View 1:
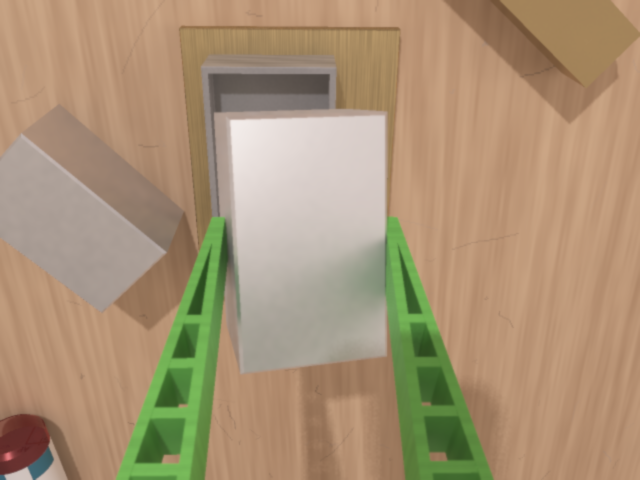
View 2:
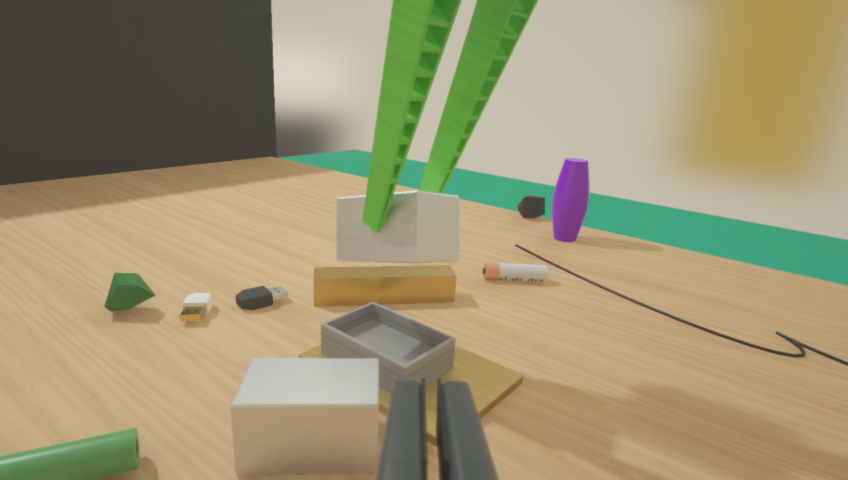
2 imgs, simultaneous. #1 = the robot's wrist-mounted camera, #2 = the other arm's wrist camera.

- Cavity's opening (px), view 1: [271, 165]
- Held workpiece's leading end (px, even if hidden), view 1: [284, 217]
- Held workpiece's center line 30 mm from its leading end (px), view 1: [309, 242]
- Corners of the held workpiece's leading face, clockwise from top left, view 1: [216, 115], [342, 111], [344, 308], [228, 320]
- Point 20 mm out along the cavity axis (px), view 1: [268, 189]
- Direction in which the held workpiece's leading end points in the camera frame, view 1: [-0.24, -0.22, 0.95]
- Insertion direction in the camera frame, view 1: [-0.02, -0.46, 0.89]
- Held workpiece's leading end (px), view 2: [397, 261]
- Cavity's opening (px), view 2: [387, 330]
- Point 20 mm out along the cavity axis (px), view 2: [388, 296]
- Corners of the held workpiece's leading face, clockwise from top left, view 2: [338, 261], [381, 259], [457, 261], [417, 263]
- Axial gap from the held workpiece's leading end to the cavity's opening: 38 mm
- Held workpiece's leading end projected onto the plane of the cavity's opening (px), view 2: [394, 327]
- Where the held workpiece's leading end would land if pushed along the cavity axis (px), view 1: [288, 166]
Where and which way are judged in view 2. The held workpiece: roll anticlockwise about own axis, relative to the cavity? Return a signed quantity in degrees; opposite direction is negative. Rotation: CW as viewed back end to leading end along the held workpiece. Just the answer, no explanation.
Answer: 0
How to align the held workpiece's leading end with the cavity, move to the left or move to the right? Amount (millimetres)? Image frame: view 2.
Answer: Left, 4 mm
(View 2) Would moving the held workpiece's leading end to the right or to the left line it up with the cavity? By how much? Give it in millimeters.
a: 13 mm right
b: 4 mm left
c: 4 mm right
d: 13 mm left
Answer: b
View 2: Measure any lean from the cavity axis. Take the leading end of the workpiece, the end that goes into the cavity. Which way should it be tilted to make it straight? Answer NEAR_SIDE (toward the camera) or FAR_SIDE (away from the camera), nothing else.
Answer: FAR_SIDE
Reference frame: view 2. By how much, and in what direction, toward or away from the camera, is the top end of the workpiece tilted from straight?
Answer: 19° away from the camera
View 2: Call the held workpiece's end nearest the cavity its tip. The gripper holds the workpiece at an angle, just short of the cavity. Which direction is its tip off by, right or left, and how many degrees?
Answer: Right, 2 degrees
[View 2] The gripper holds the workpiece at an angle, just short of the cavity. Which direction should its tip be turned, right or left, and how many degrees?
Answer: Left, 2 degrees
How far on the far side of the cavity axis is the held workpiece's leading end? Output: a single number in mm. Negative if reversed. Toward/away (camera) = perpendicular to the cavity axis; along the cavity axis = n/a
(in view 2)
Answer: 4
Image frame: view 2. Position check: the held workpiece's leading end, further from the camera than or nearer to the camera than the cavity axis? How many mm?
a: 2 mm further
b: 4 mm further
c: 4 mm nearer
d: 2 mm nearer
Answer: b
